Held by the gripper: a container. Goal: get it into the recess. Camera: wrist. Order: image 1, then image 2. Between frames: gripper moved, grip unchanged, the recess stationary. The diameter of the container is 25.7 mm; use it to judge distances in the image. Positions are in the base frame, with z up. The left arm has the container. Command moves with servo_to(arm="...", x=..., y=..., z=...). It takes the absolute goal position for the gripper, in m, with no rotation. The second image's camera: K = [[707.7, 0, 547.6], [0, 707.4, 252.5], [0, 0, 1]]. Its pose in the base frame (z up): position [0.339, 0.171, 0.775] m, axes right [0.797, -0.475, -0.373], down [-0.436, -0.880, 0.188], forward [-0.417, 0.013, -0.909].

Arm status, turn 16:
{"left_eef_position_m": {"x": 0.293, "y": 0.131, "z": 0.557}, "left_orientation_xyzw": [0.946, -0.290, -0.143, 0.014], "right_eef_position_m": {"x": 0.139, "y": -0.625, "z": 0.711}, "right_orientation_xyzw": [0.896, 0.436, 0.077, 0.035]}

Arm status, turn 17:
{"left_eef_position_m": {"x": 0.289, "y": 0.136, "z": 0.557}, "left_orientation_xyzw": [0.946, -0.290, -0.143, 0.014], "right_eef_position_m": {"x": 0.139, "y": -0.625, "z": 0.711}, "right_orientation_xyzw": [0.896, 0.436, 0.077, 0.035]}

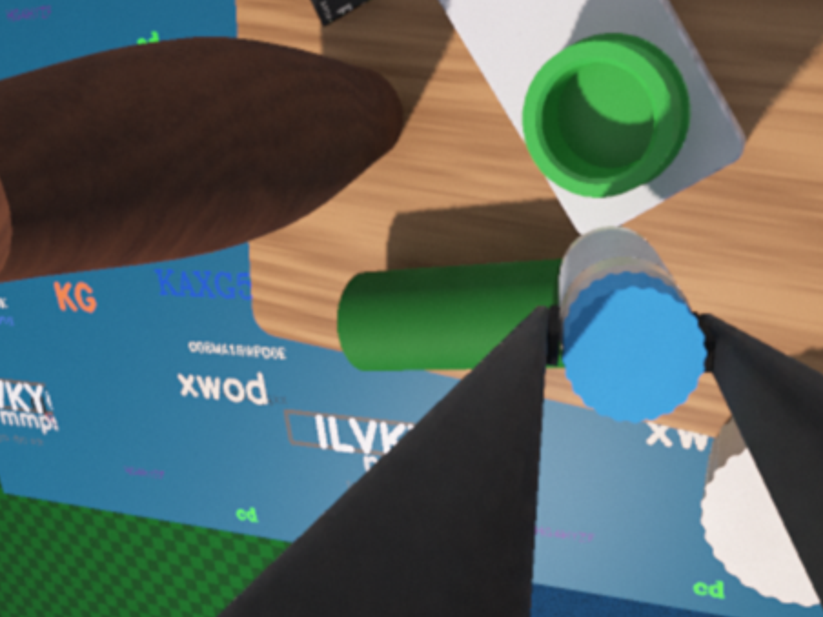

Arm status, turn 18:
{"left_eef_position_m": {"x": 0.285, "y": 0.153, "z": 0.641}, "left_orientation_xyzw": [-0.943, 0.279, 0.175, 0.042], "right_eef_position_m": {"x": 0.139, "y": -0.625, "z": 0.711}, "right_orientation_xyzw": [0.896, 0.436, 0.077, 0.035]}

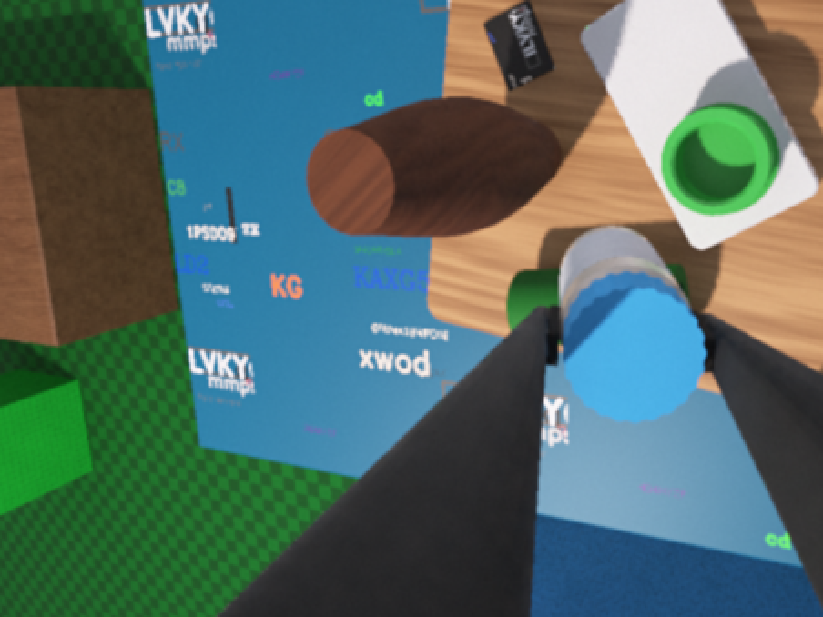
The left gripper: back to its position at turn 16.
servo_to(arm="left", x=0.293, y=0.131, z=0.557)
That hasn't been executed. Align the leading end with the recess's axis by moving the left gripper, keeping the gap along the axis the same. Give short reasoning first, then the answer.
Now at {"x": 0.285, "y": 0.153, "z": 0.641}
Move by {"x": 0.020, "y": 0.014, "z": 0.000}
x: 0.285 + 0.020 = 0.305
y: 0.153 + 0.014 = 0.167
z: 0.641 + 0.000 = 0.641
Final answer: servo_to(arm="left", x=0.305, y=0.167, z=0.641)
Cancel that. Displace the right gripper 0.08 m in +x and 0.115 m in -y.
servo_to(arm="right", x=0.219, y=-0.740, z=0.711)
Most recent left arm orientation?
[-0.943, 0.279, 0.175, 0.042]
